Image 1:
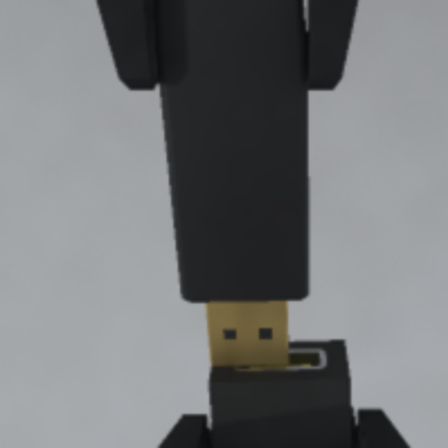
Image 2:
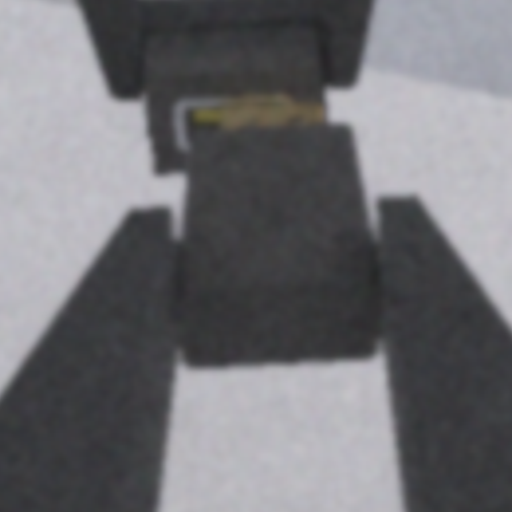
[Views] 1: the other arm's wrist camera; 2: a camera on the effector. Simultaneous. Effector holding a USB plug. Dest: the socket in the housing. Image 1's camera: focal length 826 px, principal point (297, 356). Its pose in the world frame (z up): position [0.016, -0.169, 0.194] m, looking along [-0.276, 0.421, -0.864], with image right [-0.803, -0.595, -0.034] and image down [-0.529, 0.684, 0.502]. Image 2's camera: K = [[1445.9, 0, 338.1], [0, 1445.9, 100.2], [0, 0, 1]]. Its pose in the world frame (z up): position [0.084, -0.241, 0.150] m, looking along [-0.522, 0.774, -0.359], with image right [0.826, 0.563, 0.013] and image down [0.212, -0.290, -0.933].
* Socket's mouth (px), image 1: (279, 360)
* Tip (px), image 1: (250, 358)
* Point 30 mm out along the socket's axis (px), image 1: (271, 165)
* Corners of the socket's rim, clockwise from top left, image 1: (240, 354), (319, 351), (320, 366), (238, 368)
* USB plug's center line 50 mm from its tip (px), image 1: (231, 10)
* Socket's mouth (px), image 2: (235, 123)
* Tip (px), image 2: (272, 122)
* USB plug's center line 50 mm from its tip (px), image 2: (279, 311)
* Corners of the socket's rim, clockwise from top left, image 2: (181, 107), (285, 101), (287, 138), (185, 144)
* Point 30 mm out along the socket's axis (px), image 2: (236, 250)
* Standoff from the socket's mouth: 0.4 mm
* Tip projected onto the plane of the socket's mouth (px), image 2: (272, 121)
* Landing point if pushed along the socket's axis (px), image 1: (250, 361)
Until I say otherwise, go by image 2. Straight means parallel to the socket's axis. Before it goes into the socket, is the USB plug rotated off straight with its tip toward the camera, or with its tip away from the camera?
It's rotated with its tip away from the camera.
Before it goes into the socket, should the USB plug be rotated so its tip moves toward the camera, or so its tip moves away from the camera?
It should be rotated so its tip moves toward the camera.
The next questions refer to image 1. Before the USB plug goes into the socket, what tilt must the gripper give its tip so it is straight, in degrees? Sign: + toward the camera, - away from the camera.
+6°
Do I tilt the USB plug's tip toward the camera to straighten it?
Yes.
